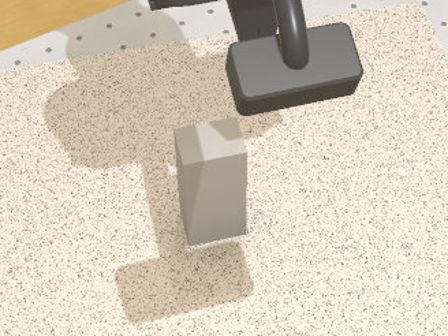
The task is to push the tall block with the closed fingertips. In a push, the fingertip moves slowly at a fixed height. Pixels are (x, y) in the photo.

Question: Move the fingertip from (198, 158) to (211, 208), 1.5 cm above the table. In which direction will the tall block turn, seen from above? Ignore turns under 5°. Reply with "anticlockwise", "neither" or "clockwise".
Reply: neither
